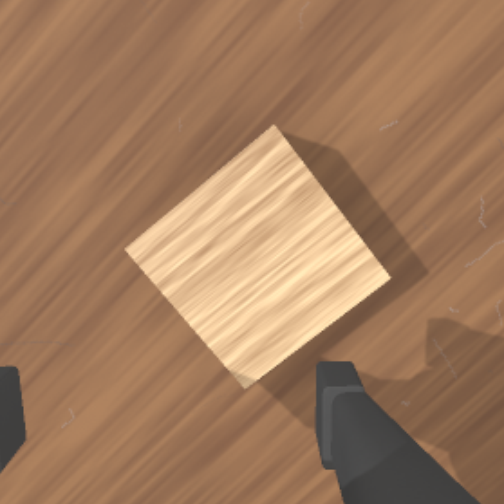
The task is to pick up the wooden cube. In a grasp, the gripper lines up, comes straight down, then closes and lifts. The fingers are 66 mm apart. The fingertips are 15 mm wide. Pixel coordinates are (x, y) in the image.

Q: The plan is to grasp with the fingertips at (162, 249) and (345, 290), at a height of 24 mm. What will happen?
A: A finger hits the wooden cube on the way in.
